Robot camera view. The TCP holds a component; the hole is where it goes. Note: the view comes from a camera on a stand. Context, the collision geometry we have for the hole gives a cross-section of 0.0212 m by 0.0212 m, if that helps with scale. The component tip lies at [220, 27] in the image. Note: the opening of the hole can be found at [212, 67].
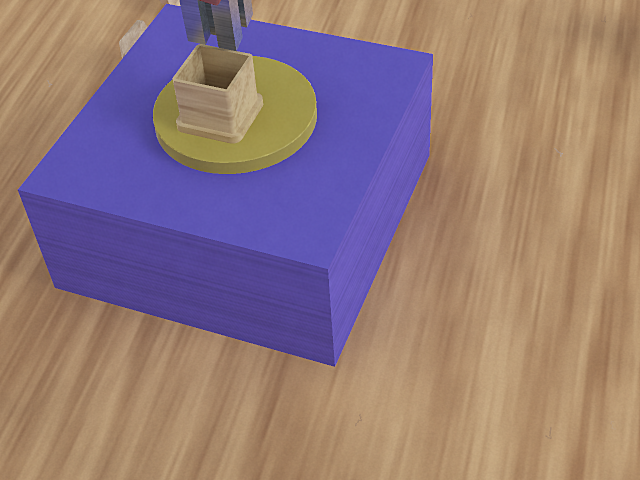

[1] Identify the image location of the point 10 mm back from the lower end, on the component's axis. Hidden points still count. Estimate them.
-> [217, 9]
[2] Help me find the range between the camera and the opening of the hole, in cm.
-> 40.2 cm
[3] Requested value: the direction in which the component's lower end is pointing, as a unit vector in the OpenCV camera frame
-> [0.03, 0.51, 0.86]
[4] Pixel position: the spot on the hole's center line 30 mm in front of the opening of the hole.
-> [202, 1]
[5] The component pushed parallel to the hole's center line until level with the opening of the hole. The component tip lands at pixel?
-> [222, 38]
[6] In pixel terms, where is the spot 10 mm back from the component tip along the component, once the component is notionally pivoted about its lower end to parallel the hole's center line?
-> [217, 5]
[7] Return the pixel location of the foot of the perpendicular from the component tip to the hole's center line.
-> [211, 56]
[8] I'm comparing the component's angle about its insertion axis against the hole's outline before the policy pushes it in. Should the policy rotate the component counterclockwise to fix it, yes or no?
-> No.
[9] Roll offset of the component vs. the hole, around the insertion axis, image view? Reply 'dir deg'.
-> ccw 4
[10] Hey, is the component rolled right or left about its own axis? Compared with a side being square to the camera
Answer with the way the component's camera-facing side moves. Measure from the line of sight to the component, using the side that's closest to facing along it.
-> Left
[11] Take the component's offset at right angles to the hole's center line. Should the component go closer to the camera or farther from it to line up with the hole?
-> Closer
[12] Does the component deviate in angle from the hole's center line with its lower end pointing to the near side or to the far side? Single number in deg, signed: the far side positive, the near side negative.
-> 11
